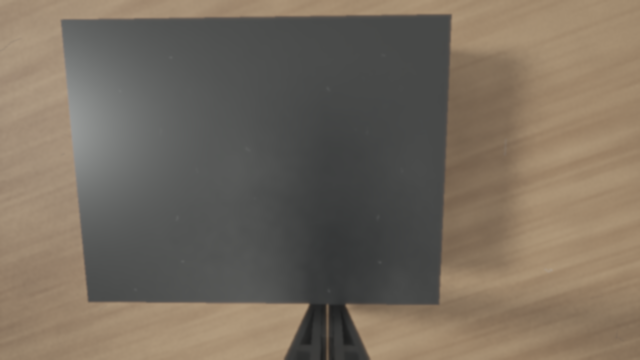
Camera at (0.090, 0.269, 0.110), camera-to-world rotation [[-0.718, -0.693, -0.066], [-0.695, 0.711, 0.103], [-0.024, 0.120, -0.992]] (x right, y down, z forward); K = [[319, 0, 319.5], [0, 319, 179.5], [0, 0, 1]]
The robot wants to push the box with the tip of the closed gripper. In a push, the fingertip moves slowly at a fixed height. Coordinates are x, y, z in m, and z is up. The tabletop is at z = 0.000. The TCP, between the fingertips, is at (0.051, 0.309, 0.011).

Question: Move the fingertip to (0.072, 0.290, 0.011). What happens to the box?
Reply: It slides, and turns counterclockwise by about 5° (seen from above).

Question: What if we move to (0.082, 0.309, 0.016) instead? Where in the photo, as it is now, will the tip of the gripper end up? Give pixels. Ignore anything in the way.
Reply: (254, 252)

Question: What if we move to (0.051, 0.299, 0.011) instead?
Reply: (348, 290)
